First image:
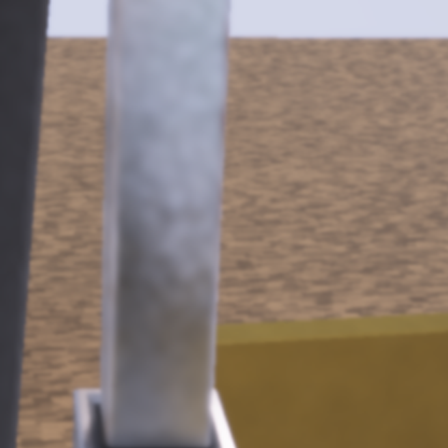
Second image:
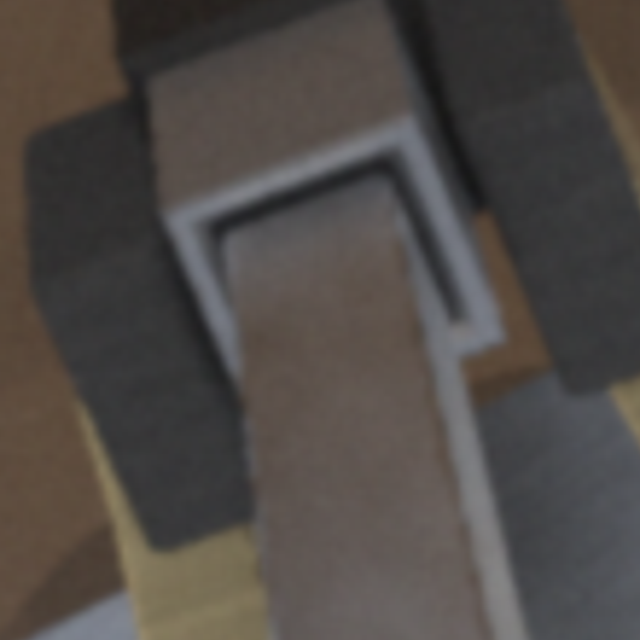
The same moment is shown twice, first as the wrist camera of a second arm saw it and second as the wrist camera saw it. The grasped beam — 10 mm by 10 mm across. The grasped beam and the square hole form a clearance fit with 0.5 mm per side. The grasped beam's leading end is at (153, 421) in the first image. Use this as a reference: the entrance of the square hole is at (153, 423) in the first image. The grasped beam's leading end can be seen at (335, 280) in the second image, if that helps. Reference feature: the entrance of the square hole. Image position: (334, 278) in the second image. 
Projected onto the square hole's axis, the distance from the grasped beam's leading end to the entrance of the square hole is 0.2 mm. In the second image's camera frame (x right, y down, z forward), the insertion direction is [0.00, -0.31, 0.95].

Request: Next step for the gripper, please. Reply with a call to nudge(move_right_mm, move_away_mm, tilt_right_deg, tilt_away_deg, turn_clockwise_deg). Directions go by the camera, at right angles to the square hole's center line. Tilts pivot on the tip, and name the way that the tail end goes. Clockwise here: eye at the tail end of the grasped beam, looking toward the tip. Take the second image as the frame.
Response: nudge(0.0, 0.0, 0, 1, 0)
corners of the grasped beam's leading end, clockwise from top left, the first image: (99, 397), (197, 397), (211, 447), (106, 446)
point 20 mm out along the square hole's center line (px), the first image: (159, 234)
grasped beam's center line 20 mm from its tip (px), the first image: (159, 232)
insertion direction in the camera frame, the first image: [0.01, 0.96, 0.29]
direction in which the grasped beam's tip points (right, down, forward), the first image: [0.01, 0.96, 0.28]
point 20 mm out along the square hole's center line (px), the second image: (364, 434)
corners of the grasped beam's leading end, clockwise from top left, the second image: (219, 235), (387, 171), (451, 325), (285, 388)
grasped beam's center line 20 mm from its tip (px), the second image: (363, 432)
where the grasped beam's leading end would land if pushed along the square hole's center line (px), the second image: (335, 278)
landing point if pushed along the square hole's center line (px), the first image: (153, 423)
